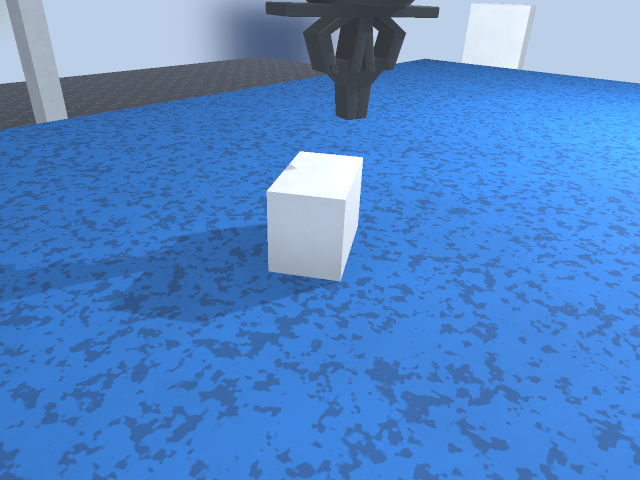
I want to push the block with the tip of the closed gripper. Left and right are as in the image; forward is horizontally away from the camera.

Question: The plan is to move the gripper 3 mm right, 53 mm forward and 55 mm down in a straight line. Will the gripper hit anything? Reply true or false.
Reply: false
